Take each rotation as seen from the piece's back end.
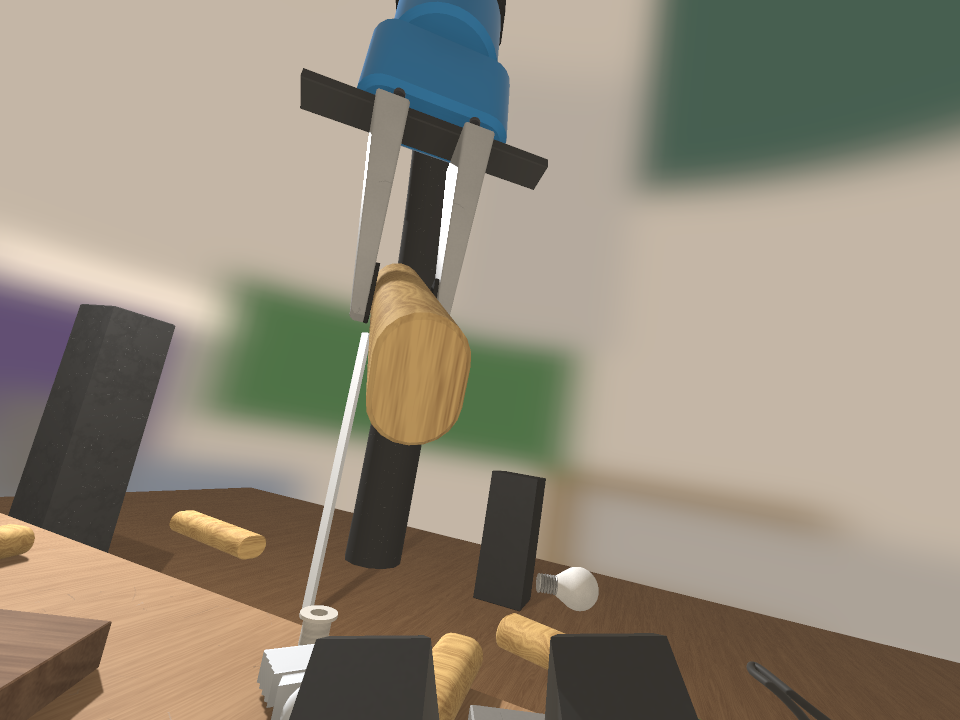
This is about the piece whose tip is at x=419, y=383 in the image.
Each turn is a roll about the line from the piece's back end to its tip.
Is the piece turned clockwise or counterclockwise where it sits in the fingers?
clockwise
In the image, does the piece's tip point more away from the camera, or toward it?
toward
